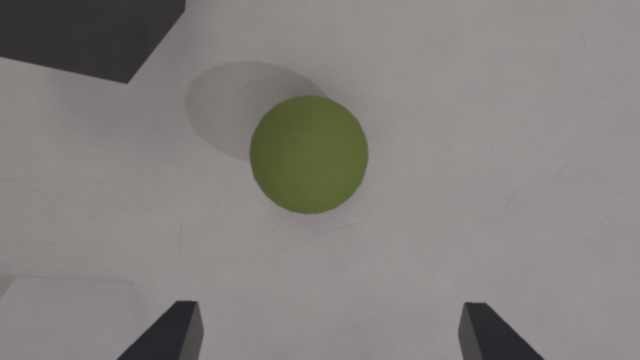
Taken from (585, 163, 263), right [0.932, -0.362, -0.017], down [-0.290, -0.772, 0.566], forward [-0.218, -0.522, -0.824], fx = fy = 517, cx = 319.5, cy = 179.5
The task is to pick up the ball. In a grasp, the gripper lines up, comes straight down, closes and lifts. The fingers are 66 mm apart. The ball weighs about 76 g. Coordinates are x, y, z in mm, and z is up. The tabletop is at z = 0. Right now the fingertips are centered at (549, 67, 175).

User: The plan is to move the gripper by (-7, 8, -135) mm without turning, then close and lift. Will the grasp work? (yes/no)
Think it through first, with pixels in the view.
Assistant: Open fingertips: (238, 81) and (380, 80)
Their height above the table: 40 mm
Way in: clear.
Between the pads: nothing. They close 9 mm to the side of it.
Answer: no
